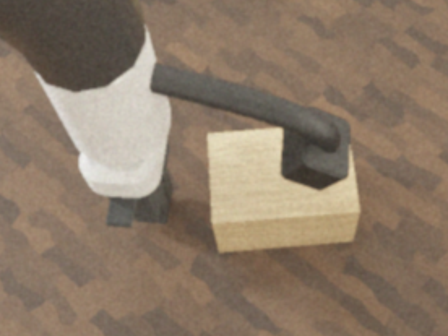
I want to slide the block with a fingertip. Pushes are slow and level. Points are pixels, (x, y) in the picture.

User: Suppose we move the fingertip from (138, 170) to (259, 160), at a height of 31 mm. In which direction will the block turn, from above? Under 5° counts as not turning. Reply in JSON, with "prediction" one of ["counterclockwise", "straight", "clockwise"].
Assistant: {"prediction": "clockwise"}
